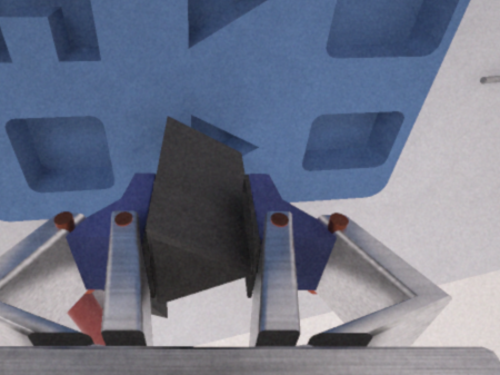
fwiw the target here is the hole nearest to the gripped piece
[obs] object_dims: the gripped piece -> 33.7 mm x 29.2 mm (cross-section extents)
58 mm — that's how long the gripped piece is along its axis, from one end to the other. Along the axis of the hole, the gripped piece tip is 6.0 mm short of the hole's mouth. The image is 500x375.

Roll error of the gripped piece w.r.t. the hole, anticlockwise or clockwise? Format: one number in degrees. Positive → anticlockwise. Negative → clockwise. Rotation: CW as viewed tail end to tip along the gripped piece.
0
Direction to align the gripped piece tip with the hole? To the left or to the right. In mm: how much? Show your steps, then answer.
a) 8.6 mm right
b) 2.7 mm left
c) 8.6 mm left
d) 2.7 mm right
Tip at [193, 150], hole at [214, 149]
Gap along the axis ≈ 6.0 mm
Pushed straight in, it lands at [192, 143]
Its miss has a component of 19.9 px to the left
Scale that way ≈ 2.32 px/mm
Offset = 19.9 / 2.32 = 8.6 mm
Answer: a
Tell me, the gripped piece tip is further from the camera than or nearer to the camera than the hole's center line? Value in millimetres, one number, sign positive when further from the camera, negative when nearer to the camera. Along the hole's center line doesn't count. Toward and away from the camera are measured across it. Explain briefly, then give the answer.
Tip at [193, 150], hole at [214, 149]
Gap along the axis ≈ 6.0 mm
Pushed straight in, it lands at [192, 143]
Its miss has a component of 10.7 px nearer to the camera
Scale that way ≈ 1.94 px/mm
Offset = 10.7 / 1.94 = 5.5 mm
Answer: -5.5
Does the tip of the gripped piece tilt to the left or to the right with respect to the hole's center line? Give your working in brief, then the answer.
Tip at [193, 150]
50 mm back along its center line: [189, 251]
If it were straight, that would be at [208, 248]
The difference has a component of 19.3 px to the left
At about 3.53 px/mm, that's 19.3 / 3.53 = 5.5 mm
Its tail end leans asin(5.5 / 50) = 6° that way, so its tip points to the right
Answer: Right
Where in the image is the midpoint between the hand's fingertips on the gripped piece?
[201, 200]
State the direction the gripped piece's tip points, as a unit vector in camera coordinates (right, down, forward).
[0.00, -0.60, 0.80]
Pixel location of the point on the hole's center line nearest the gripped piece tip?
[216, 157]
